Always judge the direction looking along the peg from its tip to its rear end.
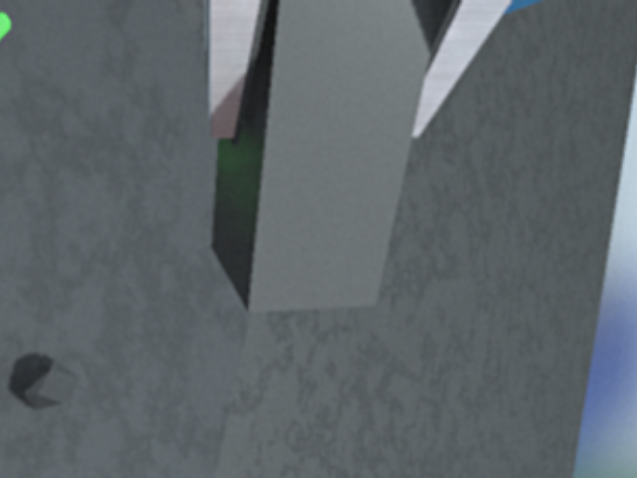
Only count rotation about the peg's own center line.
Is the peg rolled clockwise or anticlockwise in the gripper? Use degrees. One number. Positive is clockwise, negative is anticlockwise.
+5
